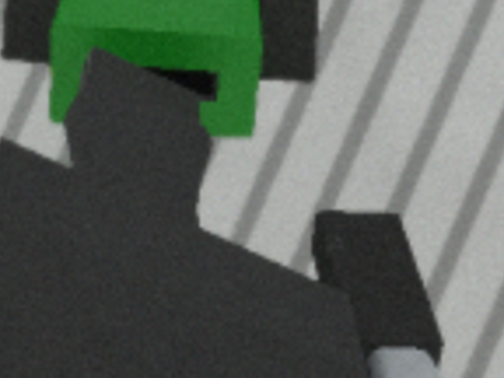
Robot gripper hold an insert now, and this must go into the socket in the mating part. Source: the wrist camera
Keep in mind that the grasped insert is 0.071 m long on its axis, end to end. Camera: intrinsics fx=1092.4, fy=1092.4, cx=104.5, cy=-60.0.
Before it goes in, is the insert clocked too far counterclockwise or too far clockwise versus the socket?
clockwise

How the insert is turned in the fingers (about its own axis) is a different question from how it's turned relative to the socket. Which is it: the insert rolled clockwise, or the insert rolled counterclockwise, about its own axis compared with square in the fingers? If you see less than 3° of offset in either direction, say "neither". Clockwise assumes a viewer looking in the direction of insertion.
Clockwise

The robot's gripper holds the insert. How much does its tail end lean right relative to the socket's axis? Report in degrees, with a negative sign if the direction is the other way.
2

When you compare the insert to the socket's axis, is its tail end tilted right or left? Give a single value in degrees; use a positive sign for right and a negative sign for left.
2

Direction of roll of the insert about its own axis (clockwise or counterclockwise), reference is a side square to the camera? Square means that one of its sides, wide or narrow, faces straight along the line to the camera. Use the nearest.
Clockwise

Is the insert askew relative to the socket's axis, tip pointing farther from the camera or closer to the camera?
Farther
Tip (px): [141, 78]
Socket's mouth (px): [153, 82]
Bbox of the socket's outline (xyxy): [93, 66, 214, 98]
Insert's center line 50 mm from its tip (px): [131, 257]
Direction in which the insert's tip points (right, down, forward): [0.05, -0.33, 0.94]
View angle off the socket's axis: 28°
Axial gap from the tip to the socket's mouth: 0.4 mm
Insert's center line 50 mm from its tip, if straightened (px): [116, 265]
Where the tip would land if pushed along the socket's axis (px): [141, 77]
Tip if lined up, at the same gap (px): [153, 83]
